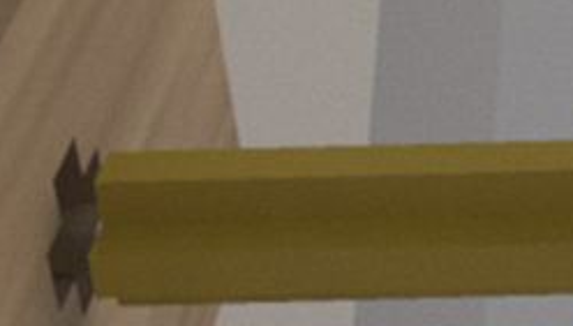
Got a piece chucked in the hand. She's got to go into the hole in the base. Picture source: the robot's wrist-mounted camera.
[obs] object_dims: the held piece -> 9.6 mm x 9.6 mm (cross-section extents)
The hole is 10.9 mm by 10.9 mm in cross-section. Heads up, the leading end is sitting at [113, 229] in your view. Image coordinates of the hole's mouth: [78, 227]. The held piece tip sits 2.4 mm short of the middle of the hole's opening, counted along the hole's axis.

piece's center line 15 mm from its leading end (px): [352, 223]
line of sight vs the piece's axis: 72°
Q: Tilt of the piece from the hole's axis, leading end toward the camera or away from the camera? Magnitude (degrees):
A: 0°
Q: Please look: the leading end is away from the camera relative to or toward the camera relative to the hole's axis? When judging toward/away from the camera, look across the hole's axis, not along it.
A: toward
